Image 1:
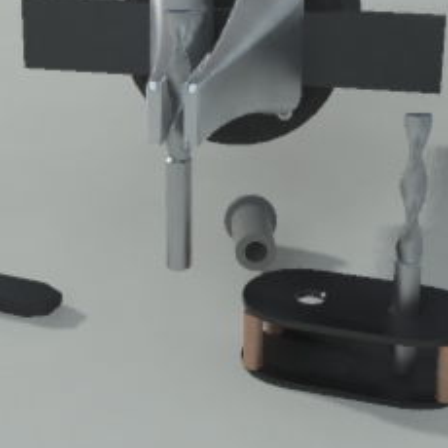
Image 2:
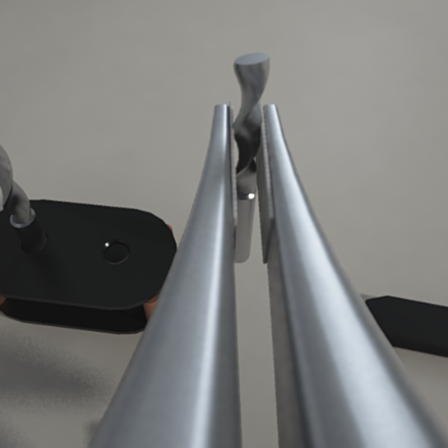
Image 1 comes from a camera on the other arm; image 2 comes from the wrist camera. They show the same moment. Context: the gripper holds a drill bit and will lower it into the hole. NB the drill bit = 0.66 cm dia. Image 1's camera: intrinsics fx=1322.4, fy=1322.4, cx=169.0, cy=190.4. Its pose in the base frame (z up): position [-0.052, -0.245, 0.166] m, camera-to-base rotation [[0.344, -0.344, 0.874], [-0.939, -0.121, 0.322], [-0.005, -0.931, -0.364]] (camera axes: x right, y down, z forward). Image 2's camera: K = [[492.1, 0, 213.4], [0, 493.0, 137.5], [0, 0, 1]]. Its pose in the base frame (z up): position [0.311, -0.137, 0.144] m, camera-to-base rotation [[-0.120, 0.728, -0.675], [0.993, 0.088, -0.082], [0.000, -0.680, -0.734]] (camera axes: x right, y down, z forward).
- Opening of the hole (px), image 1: (310, 296)
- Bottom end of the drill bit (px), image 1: (179, 267)
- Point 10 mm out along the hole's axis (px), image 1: (312, 260)
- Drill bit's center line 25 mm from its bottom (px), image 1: (178, 177)
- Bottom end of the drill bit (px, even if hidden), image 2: (238, 253)
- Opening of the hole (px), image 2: (115, 251)
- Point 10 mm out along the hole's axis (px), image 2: (110, 232)
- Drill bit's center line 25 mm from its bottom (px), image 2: (241, 200)
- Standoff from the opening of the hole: 3.4 mm
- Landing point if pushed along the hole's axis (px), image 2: (237, 259)
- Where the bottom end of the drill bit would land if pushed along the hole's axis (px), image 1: (179, 279)
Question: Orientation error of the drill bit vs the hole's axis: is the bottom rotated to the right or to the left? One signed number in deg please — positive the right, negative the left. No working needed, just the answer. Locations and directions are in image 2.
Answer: 0
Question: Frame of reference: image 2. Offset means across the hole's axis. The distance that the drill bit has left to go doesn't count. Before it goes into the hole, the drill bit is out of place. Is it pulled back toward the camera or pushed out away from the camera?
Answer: Pulled back
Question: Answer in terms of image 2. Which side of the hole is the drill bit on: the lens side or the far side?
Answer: the lens side
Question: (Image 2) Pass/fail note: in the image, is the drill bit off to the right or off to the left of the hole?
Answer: Off to the right
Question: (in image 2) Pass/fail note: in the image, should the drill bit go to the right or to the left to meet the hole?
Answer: To the left
